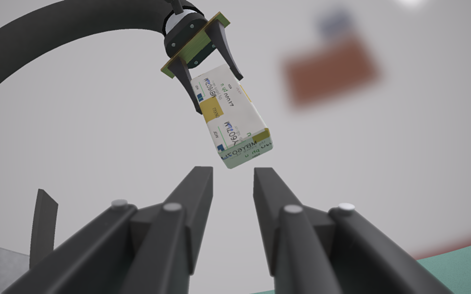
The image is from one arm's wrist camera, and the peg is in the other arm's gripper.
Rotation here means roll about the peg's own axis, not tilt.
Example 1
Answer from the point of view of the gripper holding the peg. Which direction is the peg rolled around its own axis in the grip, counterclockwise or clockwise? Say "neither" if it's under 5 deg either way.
Counterclockwise

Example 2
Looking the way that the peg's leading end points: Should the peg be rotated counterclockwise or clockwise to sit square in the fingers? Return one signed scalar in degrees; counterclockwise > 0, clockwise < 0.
-21.1
